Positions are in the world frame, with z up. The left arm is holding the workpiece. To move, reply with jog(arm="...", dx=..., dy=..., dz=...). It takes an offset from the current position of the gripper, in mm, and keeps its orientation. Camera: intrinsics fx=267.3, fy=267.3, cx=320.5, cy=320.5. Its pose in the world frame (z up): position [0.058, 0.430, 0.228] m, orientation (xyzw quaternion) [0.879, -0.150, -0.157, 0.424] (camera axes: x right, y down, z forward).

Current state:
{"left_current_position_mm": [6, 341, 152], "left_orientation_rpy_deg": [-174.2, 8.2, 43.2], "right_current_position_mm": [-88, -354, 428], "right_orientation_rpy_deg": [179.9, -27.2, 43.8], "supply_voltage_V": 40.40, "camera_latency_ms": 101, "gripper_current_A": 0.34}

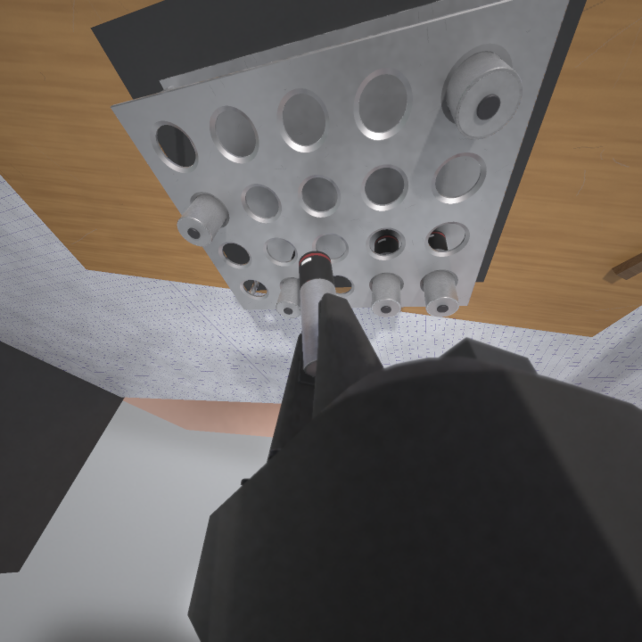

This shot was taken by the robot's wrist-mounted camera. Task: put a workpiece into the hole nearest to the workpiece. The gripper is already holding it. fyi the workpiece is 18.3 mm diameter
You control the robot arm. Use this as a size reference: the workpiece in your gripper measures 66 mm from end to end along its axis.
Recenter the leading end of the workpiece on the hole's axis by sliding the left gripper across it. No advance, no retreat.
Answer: jog(arm="left", dx=4, dy=-6, dz=0)

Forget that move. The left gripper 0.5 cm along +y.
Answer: jog(arm="left", dx=0, dy=5, dz=0)
